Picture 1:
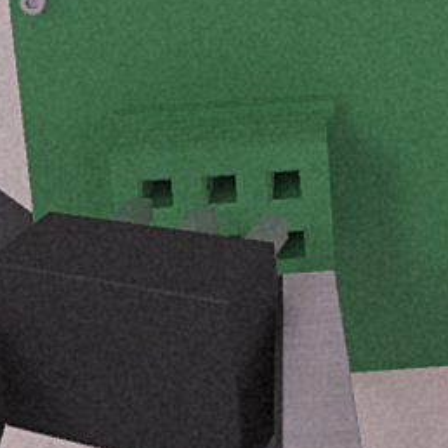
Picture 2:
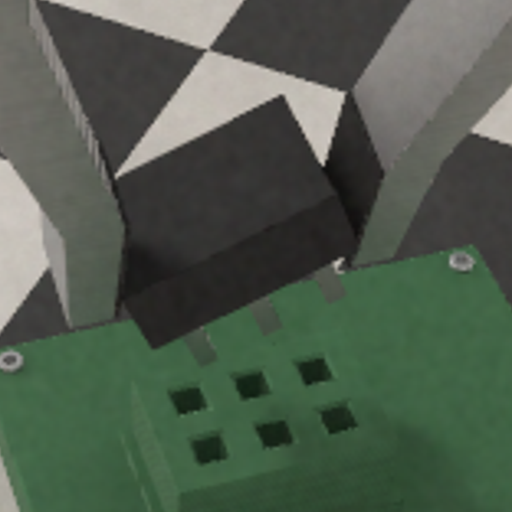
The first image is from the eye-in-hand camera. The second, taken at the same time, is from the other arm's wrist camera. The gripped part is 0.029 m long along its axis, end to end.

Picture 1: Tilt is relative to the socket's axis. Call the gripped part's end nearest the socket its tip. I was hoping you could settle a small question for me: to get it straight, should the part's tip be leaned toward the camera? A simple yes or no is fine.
No
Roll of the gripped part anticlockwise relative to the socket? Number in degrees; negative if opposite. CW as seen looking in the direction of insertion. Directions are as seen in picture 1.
0
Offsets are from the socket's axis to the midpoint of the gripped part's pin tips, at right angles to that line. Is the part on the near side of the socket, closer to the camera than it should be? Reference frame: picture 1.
Yes
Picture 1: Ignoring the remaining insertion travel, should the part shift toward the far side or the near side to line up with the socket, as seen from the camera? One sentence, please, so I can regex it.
It should shift toward the far side.
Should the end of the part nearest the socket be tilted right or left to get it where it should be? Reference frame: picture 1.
left
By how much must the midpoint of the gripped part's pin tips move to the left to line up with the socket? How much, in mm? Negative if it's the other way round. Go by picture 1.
-1
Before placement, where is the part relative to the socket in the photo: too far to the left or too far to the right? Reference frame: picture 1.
It's too far to the left.
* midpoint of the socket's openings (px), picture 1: x=224, y=221
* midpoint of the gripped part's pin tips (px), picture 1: x=210, y=251
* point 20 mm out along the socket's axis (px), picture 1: x=213, y=283
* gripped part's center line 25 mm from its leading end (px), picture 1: x=126, y=350
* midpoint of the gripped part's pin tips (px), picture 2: x=258, y=300
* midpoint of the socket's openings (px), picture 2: x=263, y=407
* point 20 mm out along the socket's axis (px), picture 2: x=269, y=330
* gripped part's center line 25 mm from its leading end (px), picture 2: x=211, y=210
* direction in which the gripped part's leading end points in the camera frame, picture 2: [0.30, 0.48, 0.82]
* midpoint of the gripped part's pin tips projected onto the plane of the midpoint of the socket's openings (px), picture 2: x=253, y=382
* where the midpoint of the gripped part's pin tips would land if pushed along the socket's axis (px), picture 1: x=222, y=190
